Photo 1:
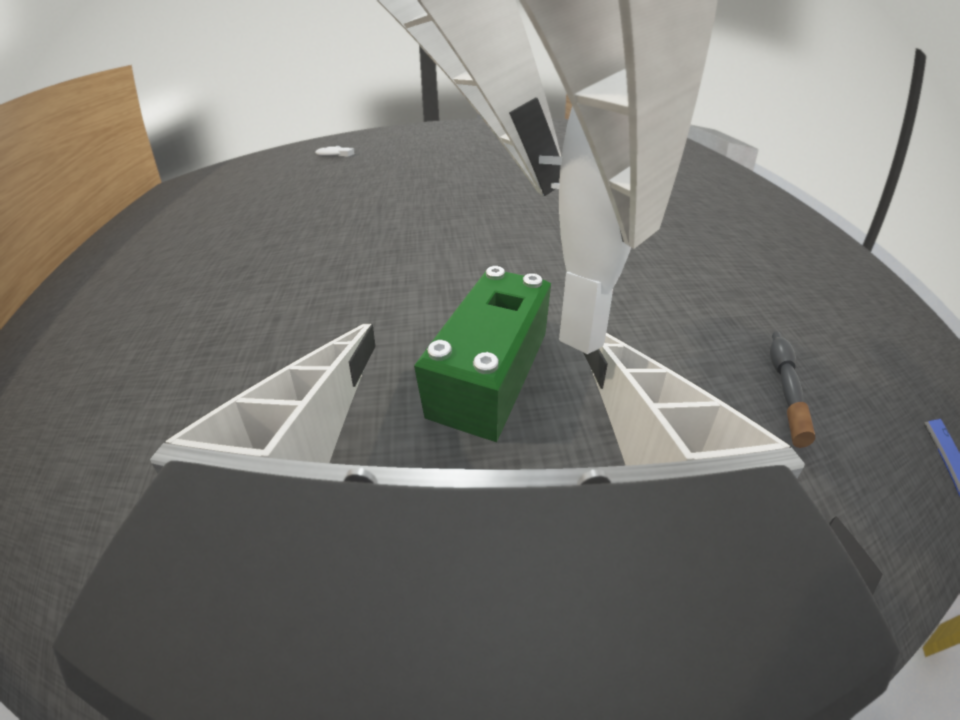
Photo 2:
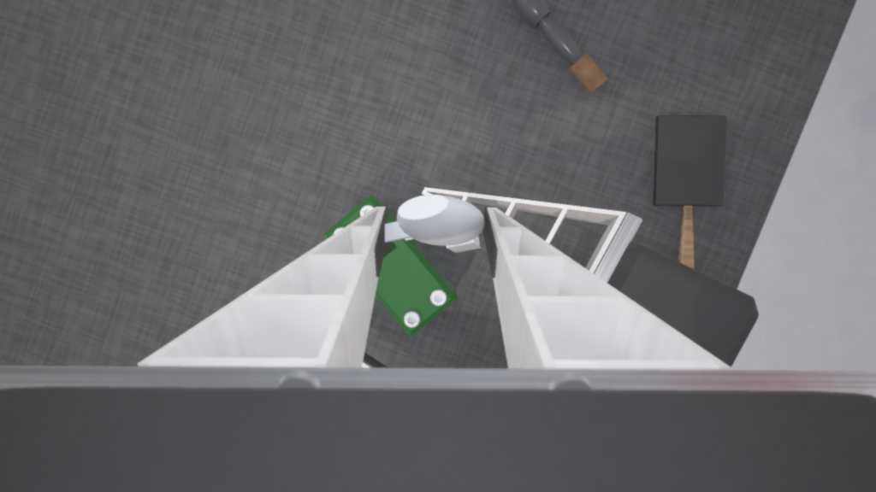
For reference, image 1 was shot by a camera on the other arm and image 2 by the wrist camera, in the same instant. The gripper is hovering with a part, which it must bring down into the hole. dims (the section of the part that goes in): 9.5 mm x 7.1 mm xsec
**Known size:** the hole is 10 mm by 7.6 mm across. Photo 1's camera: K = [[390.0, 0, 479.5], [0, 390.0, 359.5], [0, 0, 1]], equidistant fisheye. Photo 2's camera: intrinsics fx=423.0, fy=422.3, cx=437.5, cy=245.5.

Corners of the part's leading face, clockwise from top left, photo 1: [560, 341], [575, 334], [602, 346], [587, 354]

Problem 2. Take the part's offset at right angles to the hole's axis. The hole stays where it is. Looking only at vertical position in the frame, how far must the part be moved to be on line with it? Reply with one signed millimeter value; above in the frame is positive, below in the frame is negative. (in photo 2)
-2.6 mm

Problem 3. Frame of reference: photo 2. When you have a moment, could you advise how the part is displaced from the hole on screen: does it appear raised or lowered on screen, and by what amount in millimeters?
Raised, 2.6 mm
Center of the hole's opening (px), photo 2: [380, 247]

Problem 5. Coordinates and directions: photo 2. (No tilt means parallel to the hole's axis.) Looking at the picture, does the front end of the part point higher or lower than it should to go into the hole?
lower

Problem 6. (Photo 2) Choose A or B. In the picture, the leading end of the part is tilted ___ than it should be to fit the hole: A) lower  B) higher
A
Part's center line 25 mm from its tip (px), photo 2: [454, 232]
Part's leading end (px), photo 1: [581, 343]
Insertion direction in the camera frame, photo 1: [0.02, 0.72, 0.69]

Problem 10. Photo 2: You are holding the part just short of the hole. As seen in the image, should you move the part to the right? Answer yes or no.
No

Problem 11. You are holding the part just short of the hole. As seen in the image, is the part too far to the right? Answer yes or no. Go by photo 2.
Yes

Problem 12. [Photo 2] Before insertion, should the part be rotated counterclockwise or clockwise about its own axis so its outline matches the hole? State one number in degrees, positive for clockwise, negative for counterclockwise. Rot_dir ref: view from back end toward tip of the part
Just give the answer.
-29

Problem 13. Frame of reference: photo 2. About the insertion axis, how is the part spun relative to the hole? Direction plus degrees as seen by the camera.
CW 29°
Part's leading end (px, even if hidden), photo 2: [466, 241]
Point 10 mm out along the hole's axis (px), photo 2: [376, 248]
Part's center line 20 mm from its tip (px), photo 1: [591, 269]
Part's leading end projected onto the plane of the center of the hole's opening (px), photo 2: [465, 240]

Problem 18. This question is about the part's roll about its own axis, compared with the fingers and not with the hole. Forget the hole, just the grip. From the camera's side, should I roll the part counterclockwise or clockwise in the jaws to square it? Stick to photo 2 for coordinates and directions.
clockwise

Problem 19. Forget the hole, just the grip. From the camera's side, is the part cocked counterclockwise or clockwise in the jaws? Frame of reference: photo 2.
counterclockwise
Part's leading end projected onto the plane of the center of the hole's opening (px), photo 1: [577, 361]
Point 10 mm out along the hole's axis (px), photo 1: [506, 273]
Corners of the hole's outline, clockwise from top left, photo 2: [364, 248], [384, 232], [396, 246], [377, 262]
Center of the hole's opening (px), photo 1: [505, 300]

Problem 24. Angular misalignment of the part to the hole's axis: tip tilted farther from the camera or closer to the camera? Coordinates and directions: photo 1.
Closer

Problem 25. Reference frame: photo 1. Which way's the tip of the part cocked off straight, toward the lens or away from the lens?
Toward
